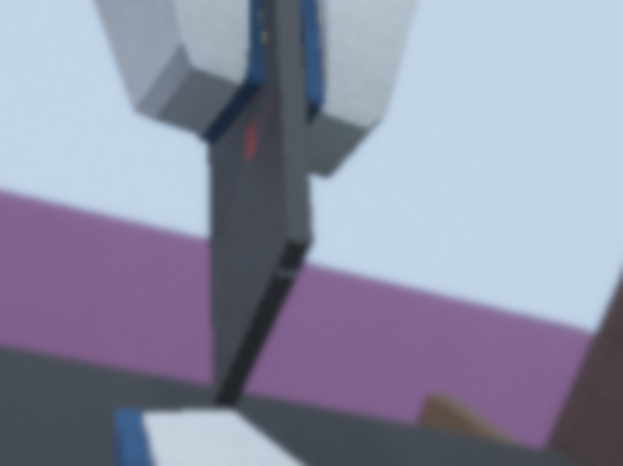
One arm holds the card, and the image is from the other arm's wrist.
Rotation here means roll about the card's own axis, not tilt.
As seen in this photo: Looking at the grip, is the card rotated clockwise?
No
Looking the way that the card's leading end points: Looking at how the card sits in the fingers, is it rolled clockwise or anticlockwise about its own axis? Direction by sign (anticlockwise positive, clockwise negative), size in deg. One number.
-14.1
